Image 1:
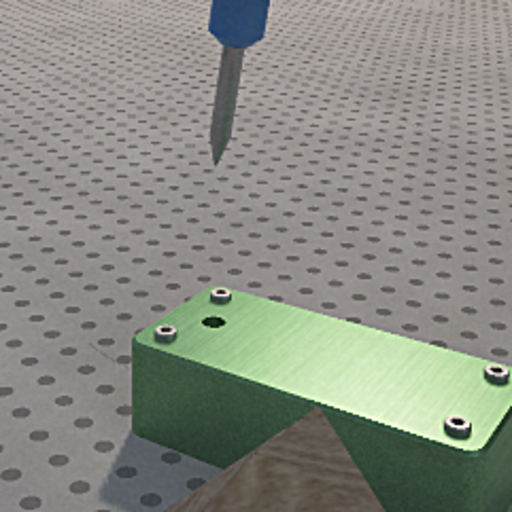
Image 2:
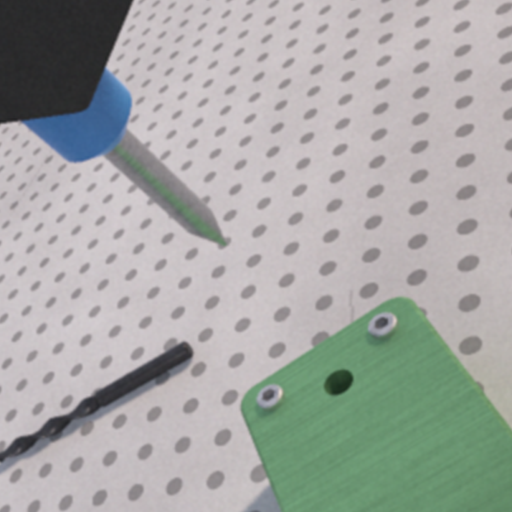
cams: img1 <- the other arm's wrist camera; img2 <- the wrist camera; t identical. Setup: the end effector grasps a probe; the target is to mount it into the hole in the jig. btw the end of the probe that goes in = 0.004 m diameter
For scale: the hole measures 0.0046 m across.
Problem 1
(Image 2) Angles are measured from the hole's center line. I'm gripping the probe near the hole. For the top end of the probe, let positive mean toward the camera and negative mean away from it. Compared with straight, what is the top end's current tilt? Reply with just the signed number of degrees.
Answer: 11
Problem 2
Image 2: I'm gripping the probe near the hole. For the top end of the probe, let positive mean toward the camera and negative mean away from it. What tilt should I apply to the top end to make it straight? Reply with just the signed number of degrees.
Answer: -11
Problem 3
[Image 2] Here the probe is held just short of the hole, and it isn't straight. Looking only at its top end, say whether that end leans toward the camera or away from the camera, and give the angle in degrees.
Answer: Toward the camera, 11°
